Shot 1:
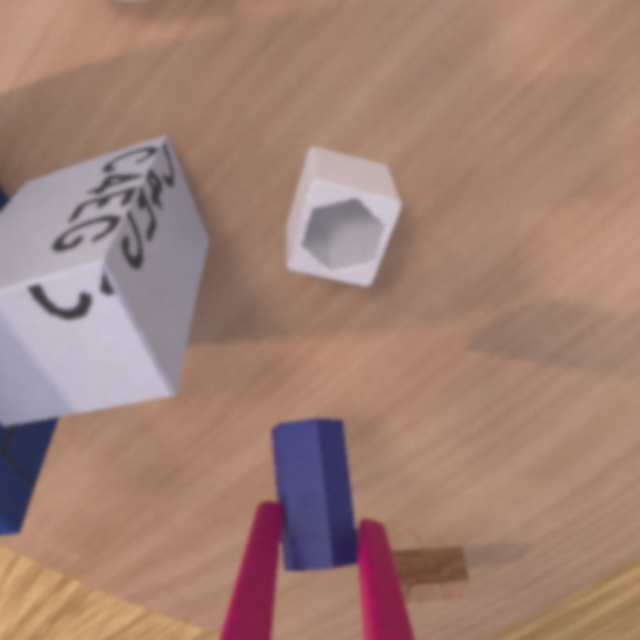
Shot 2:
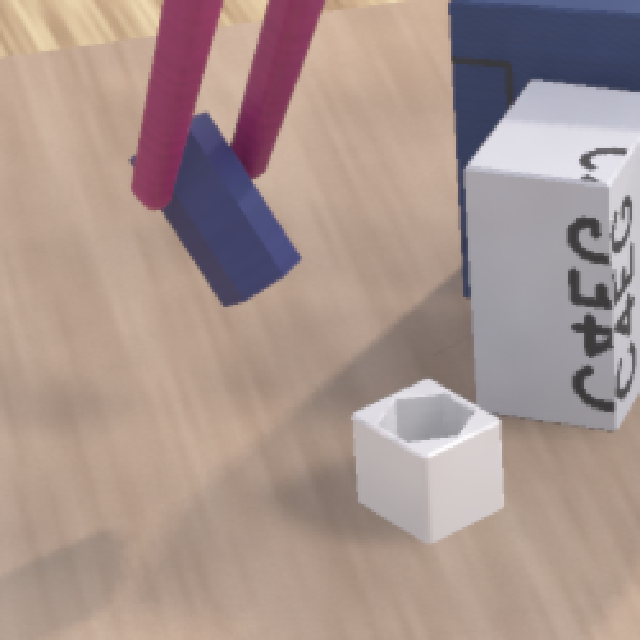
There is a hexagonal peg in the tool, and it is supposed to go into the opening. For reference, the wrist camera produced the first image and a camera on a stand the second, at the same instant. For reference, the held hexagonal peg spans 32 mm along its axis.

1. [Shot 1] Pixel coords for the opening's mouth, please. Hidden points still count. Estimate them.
(343, 236)

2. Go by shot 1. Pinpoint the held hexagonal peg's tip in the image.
(306, 424)

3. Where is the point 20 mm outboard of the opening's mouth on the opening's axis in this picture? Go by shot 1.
(352, 295)

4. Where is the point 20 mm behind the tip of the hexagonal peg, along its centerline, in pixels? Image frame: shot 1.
(315, 514)

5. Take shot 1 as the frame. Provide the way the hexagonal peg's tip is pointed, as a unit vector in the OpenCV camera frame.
[-0.10, -0.91, 0.40]

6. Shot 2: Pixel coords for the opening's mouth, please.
(425, 416)

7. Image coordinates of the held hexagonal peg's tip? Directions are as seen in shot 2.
(262, 283)

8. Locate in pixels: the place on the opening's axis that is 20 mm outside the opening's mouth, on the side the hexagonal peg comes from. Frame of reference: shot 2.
(419, 317)

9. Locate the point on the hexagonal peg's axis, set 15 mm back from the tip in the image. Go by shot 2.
(218, 213)

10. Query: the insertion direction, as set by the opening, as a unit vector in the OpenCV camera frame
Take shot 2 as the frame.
[0.04, 0.86, 0.50]

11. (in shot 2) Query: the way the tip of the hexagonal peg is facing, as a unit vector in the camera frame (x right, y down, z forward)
[0.52, 0.83, 0.21]

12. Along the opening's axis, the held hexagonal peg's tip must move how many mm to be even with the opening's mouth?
11.5 mm

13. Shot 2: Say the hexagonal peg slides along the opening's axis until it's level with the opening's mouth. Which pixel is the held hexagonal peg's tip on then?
(267, 338)

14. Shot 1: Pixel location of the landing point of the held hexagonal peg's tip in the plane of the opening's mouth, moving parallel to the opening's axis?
(305, 388)

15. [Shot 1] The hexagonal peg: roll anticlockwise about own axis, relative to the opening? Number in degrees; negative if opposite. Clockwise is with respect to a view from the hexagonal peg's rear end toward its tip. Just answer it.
+2

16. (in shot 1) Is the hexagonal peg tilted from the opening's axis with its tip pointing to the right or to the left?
left

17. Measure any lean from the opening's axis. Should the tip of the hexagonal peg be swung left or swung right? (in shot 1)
It should be swung right.

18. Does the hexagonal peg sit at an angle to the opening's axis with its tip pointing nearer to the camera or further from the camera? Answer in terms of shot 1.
nearer

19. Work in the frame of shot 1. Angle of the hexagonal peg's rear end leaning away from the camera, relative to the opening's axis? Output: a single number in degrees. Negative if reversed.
+33

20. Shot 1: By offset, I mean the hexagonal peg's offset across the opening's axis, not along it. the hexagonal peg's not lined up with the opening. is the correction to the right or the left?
to the right

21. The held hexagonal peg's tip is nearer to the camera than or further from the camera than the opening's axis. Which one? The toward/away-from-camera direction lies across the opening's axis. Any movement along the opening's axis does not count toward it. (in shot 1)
further

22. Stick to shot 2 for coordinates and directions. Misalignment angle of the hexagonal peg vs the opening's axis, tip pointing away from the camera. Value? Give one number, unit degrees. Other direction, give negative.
-18

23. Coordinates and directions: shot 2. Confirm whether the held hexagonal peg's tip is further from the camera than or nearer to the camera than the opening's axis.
further

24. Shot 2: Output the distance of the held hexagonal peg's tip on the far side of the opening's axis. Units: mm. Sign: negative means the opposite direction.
+31.2
